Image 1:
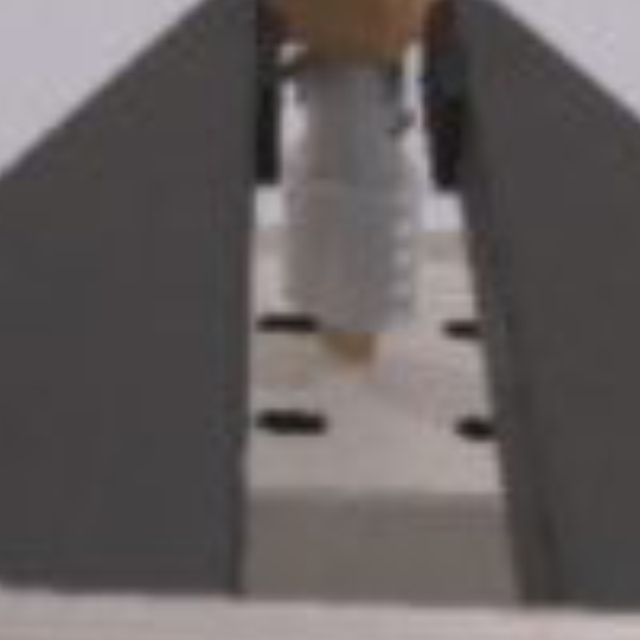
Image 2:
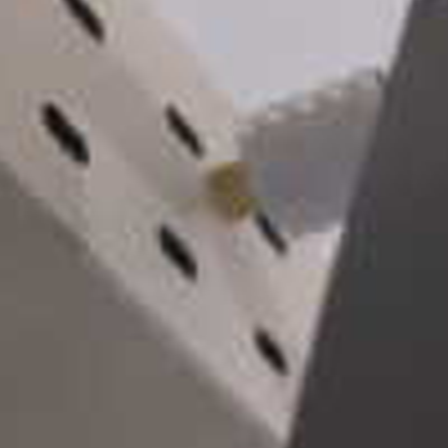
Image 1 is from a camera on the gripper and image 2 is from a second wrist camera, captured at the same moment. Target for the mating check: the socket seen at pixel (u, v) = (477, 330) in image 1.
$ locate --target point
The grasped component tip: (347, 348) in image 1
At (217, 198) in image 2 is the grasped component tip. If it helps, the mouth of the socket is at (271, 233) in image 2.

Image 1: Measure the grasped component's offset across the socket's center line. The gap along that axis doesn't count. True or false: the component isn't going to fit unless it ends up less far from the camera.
False
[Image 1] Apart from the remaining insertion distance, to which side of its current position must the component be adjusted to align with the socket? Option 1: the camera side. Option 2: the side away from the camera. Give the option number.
2
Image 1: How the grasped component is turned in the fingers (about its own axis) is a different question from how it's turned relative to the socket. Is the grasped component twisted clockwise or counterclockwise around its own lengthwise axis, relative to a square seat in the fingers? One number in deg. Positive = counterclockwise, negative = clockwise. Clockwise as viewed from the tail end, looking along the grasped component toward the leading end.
-29.4
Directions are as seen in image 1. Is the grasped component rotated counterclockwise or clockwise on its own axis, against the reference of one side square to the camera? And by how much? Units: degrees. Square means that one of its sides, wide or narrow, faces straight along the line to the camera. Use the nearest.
Can't tell exactly from this view: somewhere between 47.0 degrees clockwise and 5.0 degrees clockwise. A closer look or another angle would help.
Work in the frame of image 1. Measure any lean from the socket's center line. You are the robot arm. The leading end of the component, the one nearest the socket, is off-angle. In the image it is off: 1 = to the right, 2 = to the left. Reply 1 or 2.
1
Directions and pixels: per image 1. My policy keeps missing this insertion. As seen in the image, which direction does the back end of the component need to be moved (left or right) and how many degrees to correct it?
Right, 1.6 degrees
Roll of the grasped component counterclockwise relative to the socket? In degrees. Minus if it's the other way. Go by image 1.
-29.4
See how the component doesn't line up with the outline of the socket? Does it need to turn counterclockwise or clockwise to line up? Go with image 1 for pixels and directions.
counterclockwise
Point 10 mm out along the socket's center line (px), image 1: (486, 223)
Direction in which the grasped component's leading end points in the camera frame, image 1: [0.00, 0.92, 0.39]
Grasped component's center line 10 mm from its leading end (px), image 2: (326, 158)
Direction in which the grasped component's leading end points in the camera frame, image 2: [-0.87, 0.34, 0.37]
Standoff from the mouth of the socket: 0.7 mm
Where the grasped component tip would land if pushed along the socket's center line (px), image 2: (210, 200)
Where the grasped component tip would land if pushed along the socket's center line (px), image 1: (347, 356)
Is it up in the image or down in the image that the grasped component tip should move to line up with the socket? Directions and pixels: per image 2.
Down
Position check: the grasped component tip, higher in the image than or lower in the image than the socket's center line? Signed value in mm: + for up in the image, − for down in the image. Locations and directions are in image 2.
4.3
